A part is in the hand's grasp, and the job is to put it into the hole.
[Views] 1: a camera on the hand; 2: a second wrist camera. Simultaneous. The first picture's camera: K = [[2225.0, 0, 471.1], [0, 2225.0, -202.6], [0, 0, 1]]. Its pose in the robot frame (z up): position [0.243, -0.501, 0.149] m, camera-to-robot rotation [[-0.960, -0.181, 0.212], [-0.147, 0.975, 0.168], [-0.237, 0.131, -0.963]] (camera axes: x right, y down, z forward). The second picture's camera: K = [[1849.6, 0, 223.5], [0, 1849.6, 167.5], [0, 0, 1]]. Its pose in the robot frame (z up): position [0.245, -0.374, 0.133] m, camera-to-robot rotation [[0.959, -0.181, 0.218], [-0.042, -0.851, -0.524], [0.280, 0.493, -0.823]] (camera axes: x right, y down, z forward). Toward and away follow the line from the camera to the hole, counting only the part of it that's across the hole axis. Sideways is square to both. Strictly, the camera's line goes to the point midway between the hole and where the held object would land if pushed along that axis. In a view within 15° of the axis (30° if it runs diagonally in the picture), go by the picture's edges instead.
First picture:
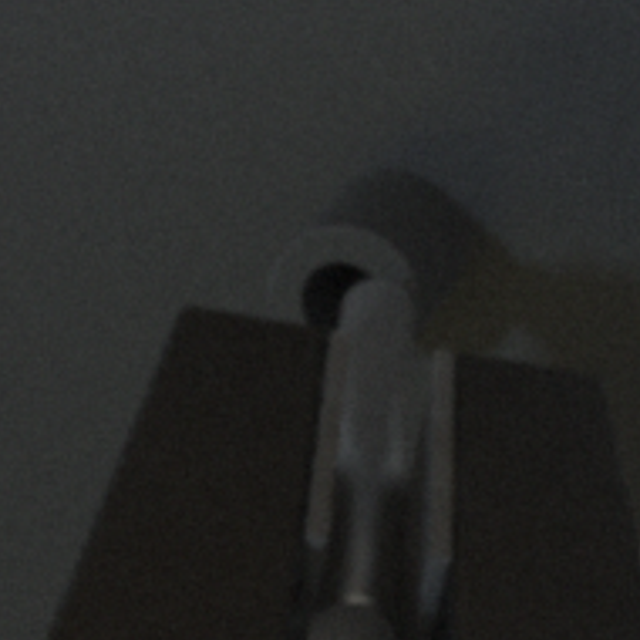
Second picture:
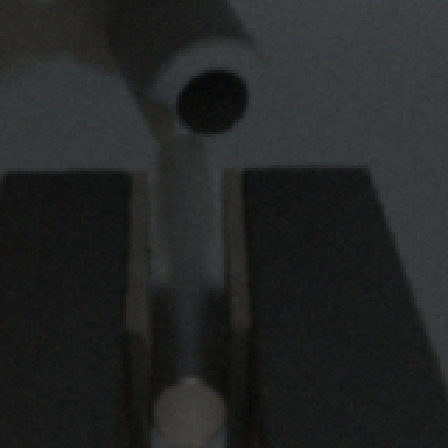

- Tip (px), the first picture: (378, 310)
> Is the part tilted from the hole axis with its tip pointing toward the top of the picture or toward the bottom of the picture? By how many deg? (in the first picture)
7 degrees up
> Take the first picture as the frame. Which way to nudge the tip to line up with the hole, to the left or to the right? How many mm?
3.7 mm left
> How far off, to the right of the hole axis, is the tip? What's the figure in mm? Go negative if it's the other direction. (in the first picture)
+3.7
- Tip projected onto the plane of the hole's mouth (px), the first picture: (397, 287)
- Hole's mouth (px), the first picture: (342, 304)
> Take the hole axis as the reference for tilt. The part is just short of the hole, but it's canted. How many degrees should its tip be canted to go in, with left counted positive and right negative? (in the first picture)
-14°
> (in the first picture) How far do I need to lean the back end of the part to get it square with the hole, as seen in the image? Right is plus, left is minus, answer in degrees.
-14°
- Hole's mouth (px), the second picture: (213, 102)
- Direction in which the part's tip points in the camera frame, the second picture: [-0.02, -0.44, 0.90]
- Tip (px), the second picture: (185, 160)
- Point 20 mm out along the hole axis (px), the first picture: (239, 427)
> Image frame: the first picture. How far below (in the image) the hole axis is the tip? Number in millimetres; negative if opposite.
-1.5
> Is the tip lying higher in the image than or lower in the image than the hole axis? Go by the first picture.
Higher
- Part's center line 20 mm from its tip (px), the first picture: (363, 487)
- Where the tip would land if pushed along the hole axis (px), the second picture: (170, 133)
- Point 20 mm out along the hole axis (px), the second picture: (295, 241)
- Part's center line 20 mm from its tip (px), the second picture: (187, 298)
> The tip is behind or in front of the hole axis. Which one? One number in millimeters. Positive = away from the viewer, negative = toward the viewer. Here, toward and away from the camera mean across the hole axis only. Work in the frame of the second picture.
+0.6
